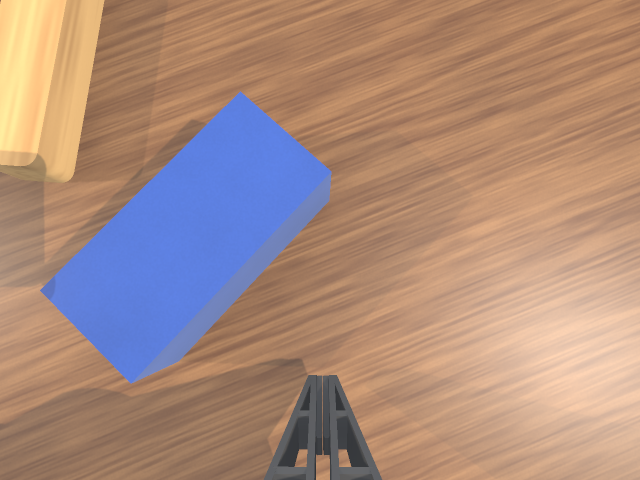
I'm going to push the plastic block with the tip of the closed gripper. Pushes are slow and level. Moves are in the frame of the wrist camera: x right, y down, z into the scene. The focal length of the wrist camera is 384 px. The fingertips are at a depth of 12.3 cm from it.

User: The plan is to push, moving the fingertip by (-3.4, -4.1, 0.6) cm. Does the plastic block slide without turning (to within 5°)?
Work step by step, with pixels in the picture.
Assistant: The push goes from (322, 383) to (222, 255).
In the picture, it goes mostly up.
The center of mass is at (206, 238).
The push's line passes through the center of mass.
Pushing up, through the center of mass, slides it with almost no turn.
Answer: Yes.

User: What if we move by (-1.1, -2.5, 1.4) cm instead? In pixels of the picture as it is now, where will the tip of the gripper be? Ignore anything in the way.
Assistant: (292, 300)
